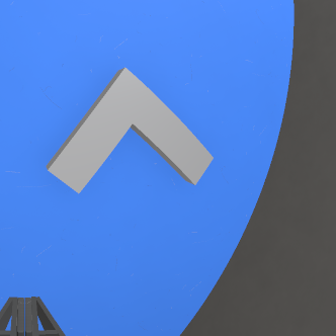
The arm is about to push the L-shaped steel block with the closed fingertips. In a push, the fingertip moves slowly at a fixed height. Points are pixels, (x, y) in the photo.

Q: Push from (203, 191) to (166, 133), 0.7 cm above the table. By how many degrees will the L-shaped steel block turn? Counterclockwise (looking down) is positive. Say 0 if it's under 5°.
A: 14
